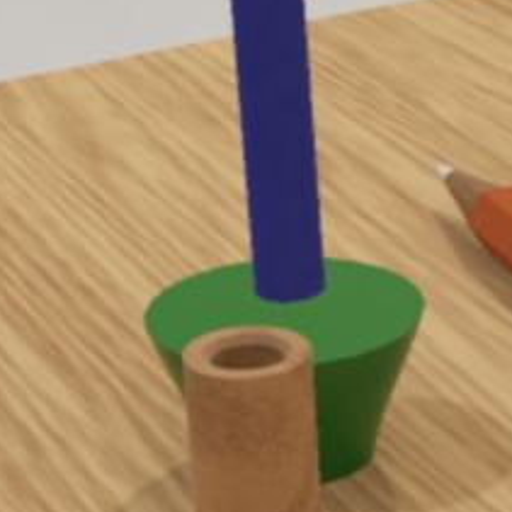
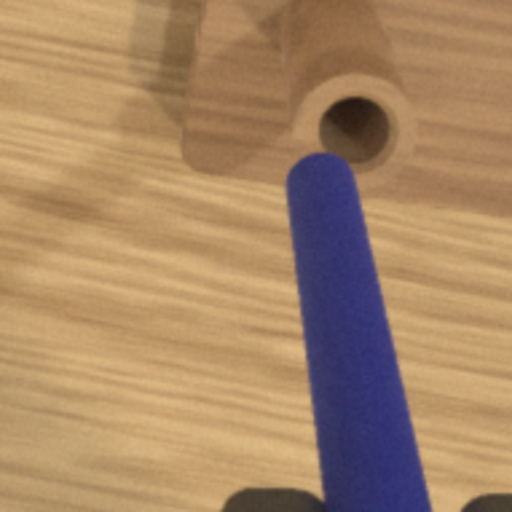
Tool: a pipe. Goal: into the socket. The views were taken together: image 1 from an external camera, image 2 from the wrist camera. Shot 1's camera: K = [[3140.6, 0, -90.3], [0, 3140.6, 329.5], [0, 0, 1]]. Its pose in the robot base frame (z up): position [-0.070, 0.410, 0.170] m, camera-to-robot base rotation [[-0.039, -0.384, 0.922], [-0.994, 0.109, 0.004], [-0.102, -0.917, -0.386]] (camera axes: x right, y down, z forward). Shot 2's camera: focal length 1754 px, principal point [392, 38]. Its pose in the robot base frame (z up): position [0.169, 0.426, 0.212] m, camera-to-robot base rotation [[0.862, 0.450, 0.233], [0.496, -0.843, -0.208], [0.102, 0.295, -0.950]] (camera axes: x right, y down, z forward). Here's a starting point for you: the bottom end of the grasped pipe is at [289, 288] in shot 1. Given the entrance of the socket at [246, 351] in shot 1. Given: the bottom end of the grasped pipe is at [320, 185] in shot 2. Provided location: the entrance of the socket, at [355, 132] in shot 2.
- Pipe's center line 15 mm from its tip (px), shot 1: [278, 143]
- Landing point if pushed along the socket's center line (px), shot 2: [316, 159]
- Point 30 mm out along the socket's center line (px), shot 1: [227, 61]
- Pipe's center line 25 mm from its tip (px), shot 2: [339, 291]
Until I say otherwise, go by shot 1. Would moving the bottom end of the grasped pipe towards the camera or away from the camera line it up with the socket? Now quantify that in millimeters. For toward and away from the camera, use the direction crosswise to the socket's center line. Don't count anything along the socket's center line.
1.5 mm away
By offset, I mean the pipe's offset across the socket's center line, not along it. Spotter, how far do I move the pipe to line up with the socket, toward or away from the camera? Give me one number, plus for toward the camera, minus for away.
-1.5 mm
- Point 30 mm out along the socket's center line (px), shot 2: [384, 255]
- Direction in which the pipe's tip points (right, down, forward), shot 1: [0.12, 0.91, 0.40]
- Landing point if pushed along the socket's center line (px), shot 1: [294, 355]
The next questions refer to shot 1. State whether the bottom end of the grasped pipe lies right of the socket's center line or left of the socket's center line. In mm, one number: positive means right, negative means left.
+4.6
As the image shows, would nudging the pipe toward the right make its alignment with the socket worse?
Yes
